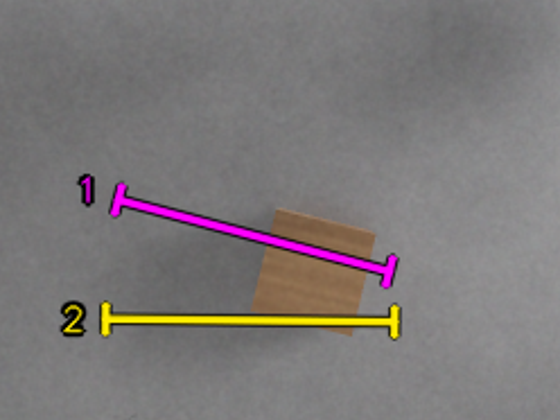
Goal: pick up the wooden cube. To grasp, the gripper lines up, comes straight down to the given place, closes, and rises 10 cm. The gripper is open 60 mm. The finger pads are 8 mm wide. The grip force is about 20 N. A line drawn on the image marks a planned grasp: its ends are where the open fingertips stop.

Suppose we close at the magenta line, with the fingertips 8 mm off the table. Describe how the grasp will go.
It's held firmly, and lifts cleanly.
